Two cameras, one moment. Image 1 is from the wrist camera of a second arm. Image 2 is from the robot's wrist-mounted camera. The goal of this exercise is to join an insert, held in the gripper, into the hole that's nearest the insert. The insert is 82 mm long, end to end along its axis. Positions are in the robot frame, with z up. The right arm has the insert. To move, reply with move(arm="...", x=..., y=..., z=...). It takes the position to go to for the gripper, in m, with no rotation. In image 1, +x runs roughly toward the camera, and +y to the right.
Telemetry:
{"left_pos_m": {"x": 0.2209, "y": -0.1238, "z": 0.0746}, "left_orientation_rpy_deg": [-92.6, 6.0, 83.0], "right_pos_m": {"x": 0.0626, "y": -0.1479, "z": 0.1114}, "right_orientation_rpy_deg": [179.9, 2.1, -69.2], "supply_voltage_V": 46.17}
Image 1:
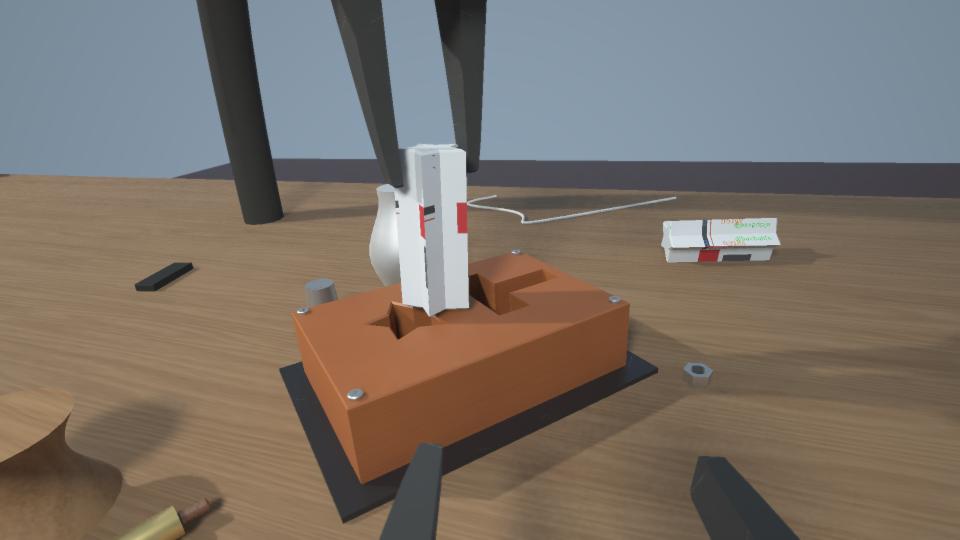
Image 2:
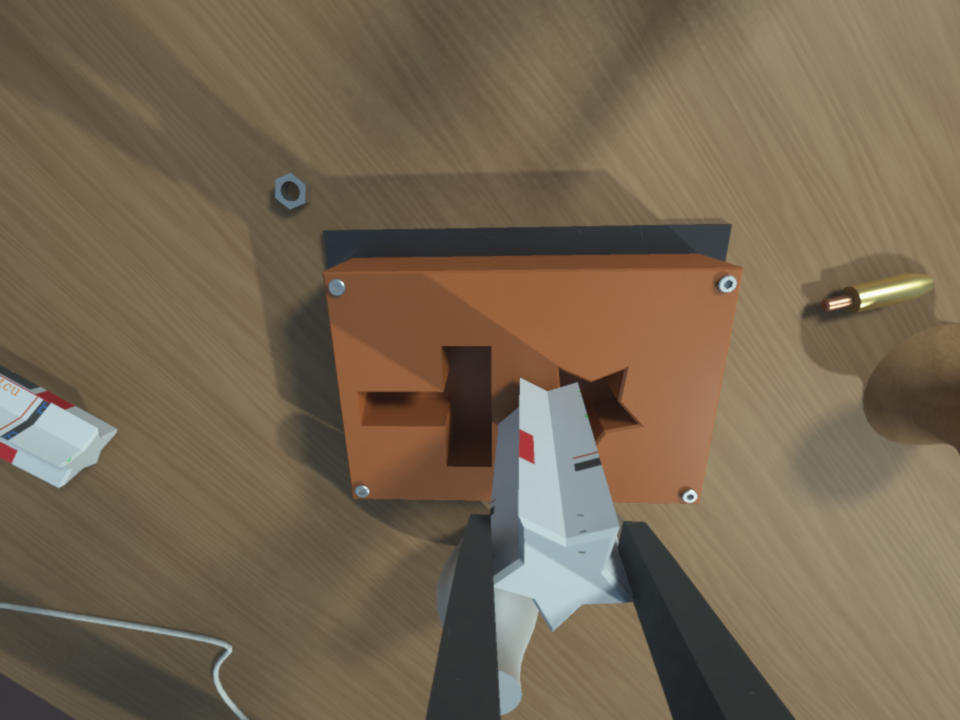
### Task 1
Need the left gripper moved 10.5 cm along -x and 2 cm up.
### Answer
move(arm="left", x=0.1159, y=-0.1238, z=0.0946)
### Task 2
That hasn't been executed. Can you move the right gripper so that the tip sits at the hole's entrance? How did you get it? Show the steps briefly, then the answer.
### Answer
Now at {"x": 0.0626, "y": -0.1479, "z": 0.1114}
Move by {"x": 0.0079, "y": -0.0162, "z": -0.0024}
x: 0.0626 + 0.0079 = 0.0705
y: -0.1479 - 0.0162 = -0.1641
z: 0.1114 - 0.0024 = 0.1090
Answer: move(arm="right", x=0.0705, y=-0.1641, z=0.1090)
